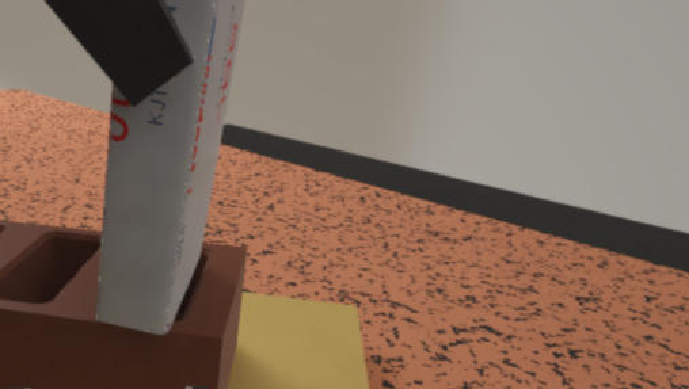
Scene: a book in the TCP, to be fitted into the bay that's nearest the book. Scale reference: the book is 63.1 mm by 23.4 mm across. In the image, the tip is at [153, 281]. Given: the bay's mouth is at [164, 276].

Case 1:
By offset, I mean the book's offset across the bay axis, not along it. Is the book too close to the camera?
Yes.
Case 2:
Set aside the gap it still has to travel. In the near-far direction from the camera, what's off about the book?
It's too near the camera.
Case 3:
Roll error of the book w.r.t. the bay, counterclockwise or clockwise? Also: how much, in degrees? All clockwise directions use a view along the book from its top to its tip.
0 deg
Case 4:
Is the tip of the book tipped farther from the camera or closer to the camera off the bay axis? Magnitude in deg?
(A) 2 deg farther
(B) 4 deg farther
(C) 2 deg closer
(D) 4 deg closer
B
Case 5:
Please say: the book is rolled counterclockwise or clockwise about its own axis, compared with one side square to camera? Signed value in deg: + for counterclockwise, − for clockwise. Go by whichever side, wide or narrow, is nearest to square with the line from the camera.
-10
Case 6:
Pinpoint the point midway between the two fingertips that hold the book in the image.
[191, 70]
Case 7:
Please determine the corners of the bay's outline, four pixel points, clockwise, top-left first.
[152, 243], [209, 249], [179, 320], [106, 310]
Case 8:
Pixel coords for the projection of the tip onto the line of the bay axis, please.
[164, 267]
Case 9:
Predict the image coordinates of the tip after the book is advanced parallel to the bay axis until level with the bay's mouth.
[153, 291]
